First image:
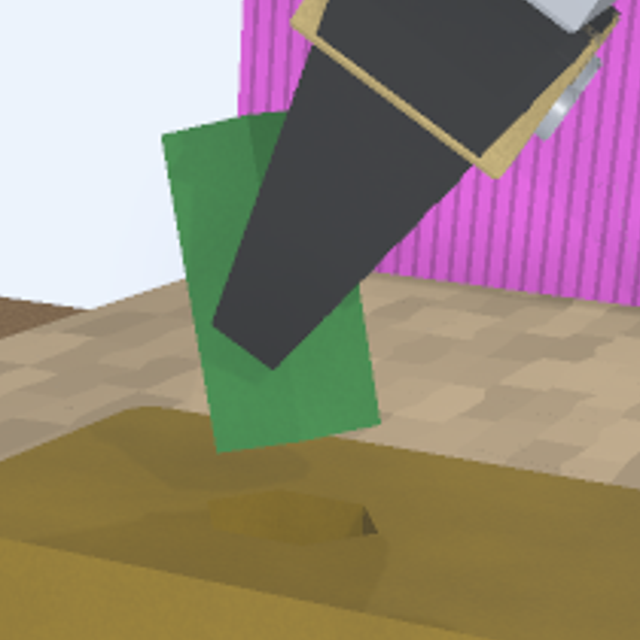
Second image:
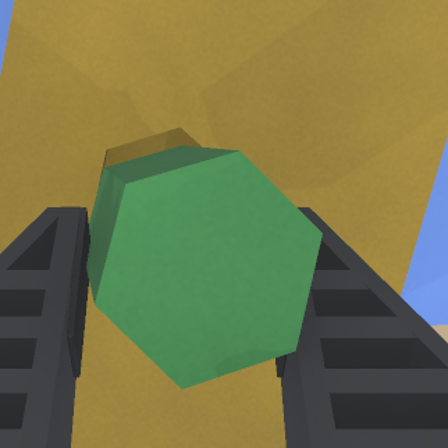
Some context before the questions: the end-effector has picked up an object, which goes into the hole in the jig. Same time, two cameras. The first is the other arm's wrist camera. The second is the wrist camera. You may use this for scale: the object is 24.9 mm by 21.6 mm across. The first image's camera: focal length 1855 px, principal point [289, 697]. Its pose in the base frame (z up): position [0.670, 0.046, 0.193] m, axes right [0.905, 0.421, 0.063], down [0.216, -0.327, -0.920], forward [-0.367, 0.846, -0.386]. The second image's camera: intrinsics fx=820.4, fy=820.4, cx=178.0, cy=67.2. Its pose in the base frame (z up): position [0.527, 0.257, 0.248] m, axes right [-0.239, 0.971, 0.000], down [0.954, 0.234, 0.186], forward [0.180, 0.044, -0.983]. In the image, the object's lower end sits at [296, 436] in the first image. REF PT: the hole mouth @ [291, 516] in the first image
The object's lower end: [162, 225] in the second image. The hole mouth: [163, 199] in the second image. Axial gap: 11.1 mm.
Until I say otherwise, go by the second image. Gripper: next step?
Tilt the object's tail end 8 degrees left and 16 degrees to the far side, pivoting on its tip. Roll it 3 degrees counterclockwise, as seen from its tail end. Then guide it straight in.
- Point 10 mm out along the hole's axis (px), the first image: [295, 444]
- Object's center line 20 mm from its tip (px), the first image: [271, 285]
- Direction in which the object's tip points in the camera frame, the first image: [0.17, 0.97, 0.20]
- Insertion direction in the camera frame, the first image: [-0.06, 0.92, 0.39]
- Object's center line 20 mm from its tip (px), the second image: [181, 242]
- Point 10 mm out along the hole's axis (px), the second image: [162, 222]
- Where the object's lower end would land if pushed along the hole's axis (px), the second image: [163, 199]
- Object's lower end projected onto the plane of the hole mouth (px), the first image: [291, 516]
